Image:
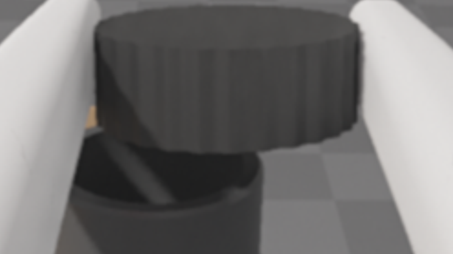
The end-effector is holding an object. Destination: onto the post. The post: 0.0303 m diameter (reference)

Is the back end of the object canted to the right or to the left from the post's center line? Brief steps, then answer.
Lower end at [226, 116]
10 mm back along its center line: [226, 43]
If it were straight, that would be at [228, 46]
The difference has a component of 2.3 px to the left
At about 7.63 px/mm, that's 2.3 / 7.63 = 0.3 mm
Its back end leans asin(0.3 / 10) = 2° that way, so its lower end points to the right
=> left
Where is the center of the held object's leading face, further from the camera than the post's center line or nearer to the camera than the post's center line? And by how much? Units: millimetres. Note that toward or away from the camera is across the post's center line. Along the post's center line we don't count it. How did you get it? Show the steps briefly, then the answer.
Lower end at [226, 116], post at [153, 160]
Gap along the axis ≈ 7.0 mm
Pushed straight on, it lands at [225, 164]
Its miss has a component of 2.3 px nearer to the camera
Scale that way ≈ 3.21 px/mm
Offset = 2.3 / 3.21 = 0.7 mm
=> 0.7 mm nearer
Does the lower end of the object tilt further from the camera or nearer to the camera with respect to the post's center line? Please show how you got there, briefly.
If it were straight, the object would be seen about 67° from end-on
It's seen about 75° from end-on
Its back end leans 75 - 67 = 8° further from the camera, so its lower end points nearer to the camera
=> nearer
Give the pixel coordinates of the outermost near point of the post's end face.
[148, 211]
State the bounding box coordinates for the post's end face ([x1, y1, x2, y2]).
[46, 118, 259, 211]
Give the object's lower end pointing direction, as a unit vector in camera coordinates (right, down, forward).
[0.01, 0.98, 0.22]
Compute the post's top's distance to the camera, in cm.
14.9 cm
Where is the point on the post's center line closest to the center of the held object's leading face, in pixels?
[153, 113]
